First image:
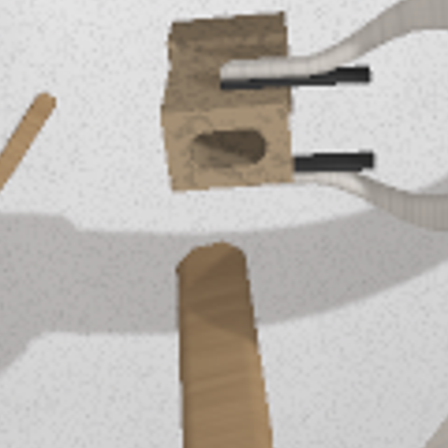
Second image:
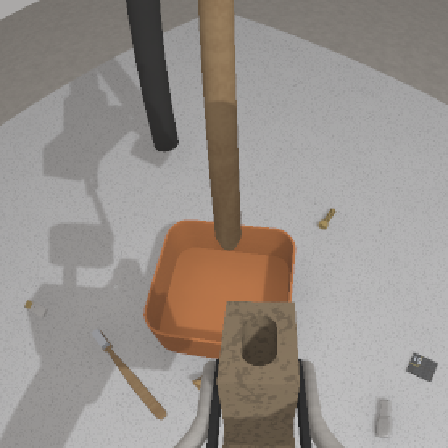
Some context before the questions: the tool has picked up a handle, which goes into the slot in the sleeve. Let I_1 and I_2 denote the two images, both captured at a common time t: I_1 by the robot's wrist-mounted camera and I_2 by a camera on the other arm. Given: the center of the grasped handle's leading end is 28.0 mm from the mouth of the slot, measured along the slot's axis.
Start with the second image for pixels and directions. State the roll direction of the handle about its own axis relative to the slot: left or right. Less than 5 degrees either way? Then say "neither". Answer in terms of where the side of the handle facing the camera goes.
Right

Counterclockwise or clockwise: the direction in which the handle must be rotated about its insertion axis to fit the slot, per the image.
clockwise

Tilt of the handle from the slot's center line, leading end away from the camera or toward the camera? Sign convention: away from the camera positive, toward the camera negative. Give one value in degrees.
5

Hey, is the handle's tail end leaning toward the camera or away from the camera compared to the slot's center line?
Toward

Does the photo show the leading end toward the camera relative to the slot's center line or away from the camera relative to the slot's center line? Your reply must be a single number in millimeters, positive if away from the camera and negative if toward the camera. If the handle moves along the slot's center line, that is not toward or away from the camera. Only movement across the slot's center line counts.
3.9

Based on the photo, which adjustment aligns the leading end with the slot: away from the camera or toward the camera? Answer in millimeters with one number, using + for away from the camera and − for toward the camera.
-3.9
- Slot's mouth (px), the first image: [228, 148]
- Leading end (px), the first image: [209, 251]
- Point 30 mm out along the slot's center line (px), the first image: [225, 226]
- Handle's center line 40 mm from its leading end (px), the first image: [223, 401]
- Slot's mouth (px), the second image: [259, 339]
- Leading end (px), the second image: [228, 237]
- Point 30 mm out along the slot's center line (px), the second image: [259, 240]
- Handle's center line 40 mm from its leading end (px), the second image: [217, 35]
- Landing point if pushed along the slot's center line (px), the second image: [234, 328]
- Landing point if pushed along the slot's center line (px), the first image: [214, 177]
